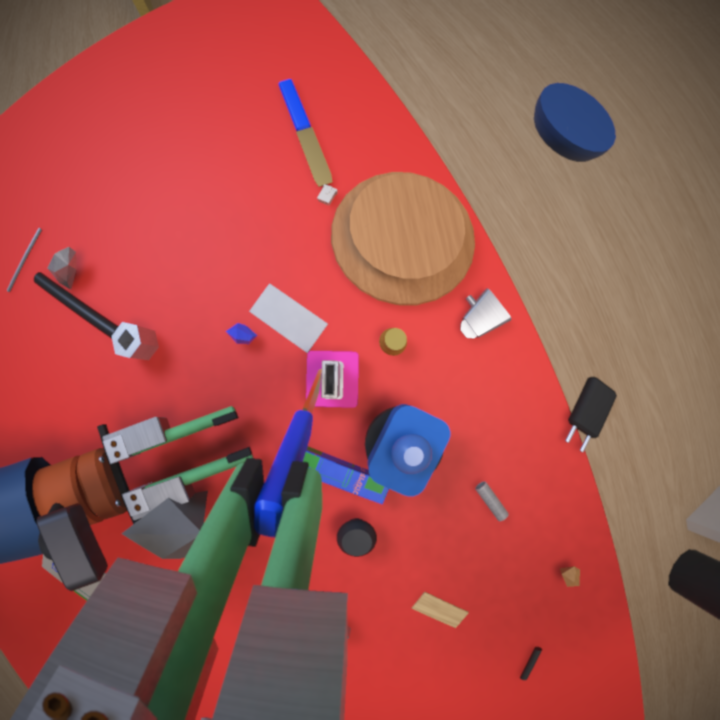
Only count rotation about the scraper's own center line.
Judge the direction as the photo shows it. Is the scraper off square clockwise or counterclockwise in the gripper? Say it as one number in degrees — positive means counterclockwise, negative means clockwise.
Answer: -8
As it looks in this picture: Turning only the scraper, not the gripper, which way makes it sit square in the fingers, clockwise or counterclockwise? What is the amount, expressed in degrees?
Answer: Counterclockwise, 8 degrees
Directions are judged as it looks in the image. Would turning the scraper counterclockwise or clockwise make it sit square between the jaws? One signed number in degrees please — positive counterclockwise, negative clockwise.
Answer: 8
